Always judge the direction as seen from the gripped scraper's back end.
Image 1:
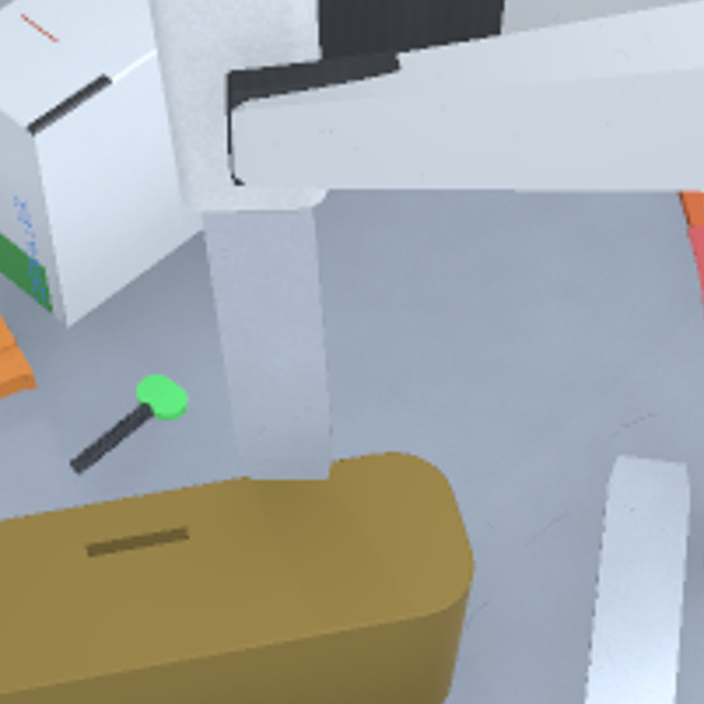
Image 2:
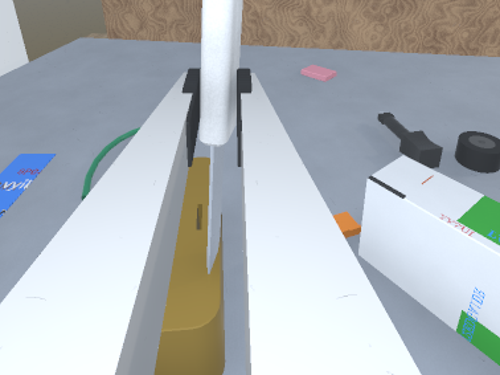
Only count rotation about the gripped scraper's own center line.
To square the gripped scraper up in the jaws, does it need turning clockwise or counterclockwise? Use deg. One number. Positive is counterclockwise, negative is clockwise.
13.0
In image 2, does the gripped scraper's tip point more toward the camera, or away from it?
Away
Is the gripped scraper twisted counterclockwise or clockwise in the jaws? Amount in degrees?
Clockwise, 13.0°
